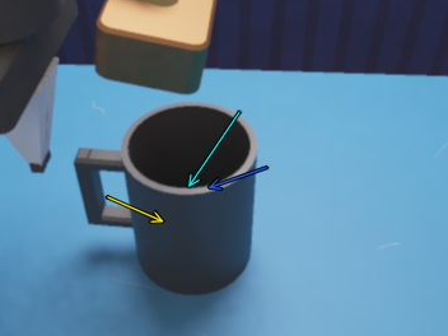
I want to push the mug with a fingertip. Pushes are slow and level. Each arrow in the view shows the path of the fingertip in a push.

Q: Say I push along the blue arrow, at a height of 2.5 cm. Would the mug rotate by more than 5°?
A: Yes
